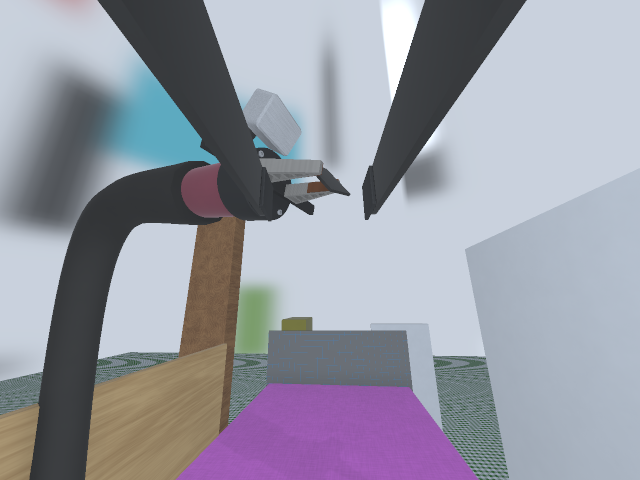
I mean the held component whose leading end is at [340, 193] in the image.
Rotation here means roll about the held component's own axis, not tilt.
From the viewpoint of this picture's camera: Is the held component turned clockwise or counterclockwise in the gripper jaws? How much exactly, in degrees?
counterclockwise, 16.6°
